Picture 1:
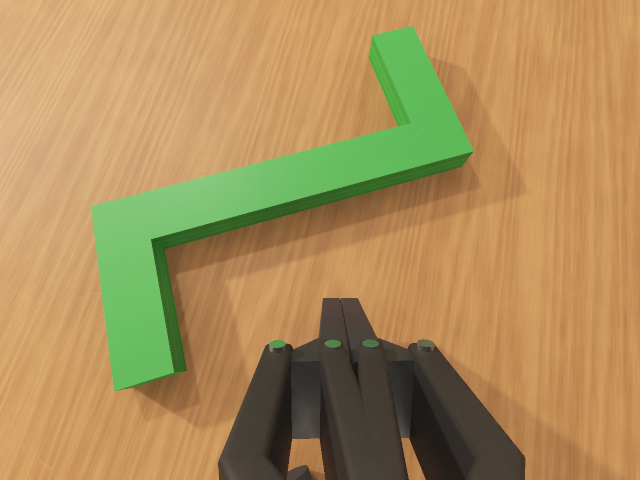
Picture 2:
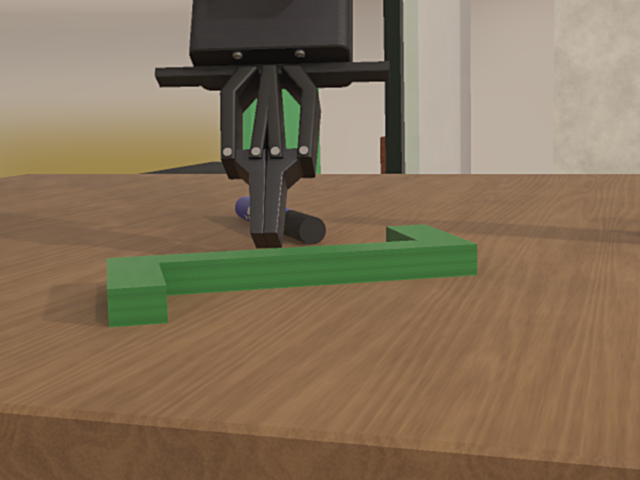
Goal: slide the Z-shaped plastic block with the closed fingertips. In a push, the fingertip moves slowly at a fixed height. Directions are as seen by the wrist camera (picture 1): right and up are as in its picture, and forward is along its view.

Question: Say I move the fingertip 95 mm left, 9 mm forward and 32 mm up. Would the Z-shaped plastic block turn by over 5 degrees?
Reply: Yes.
